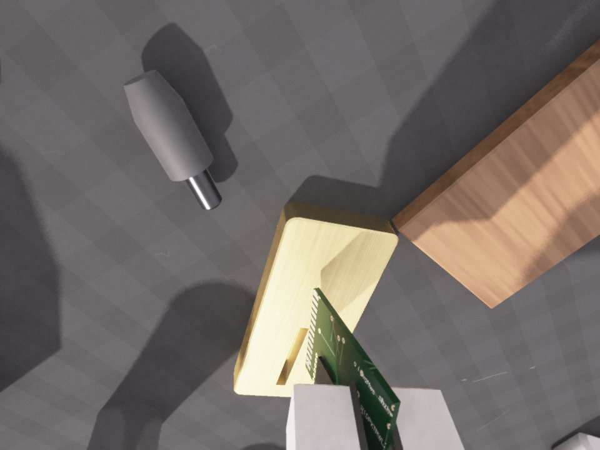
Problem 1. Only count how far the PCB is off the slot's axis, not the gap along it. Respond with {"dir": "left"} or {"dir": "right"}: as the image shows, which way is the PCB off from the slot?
{"dir": "right"}

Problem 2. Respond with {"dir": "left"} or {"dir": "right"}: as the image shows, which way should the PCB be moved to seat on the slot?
{"dir": "left"}

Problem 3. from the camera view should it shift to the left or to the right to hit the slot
to the left

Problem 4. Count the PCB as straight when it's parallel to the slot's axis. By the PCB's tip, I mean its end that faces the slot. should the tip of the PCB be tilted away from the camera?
no

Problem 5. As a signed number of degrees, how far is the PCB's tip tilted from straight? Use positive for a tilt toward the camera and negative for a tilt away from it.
-8.1°

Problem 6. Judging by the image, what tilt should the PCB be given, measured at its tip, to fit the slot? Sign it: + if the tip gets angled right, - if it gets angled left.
13.2°

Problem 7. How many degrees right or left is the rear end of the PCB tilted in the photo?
13.2° right.

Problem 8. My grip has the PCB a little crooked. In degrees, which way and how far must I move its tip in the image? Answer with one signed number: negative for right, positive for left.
-13.2°

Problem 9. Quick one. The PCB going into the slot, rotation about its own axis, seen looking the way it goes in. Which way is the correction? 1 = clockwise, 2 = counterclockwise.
1

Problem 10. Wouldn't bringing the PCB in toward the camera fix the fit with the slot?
No

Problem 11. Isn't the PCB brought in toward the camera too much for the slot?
Yes

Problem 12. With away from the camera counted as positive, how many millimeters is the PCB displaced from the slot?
-19.4 mm
